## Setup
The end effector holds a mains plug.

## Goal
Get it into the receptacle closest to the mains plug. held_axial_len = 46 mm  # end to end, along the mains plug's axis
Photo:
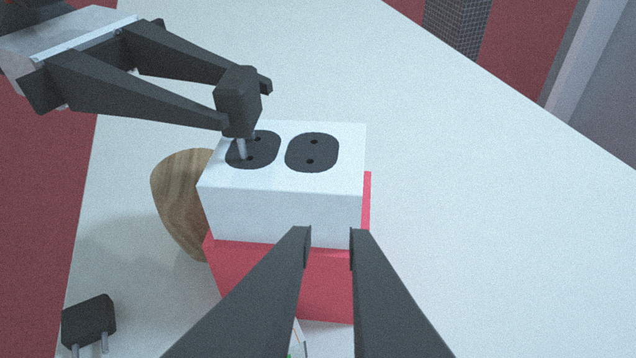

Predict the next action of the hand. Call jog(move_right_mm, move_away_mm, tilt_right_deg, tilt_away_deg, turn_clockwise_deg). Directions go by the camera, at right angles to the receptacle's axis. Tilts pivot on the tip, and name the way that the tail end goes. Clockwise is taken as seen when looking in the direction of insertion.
jog(3.1, 1.0, -1, -1, 1)
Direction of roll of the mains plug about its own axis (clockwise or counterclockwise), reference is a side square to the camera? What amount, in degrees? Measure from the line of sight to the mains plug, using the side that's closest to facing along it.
21° clockwise
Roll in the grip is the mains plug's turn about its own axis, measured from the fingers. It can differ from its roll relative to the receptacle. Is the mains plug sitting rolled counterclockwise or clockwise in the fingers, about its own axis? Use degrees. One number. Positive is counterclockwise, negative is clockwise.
24
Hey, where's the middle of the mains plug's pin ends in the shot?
(248, 147)
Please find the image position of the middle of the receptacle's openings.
(253, 148)
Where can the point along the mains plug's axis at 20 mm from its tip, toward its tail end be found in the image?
(242, 119)
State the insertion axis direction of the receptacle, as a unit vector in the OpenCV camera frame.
[0.03, 0.74, 0.67]
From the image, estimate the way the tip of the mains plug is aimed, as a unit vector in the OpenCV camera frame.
[0.03, 0.76, 0.65]
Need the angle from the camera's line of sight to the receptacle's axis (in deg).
53
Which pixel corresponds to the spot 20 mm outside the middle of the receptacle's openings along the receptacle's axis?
(248, 120)
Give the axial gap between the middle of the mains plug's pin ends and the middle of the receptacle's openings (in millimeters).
2.0
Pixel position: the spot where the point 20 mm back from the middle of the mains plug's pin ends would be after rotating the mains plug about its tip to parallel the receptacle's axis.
(242, 119)
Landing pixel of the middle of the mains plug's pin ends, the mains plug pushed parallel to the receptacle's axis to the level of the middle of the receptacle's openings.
(248, 150)
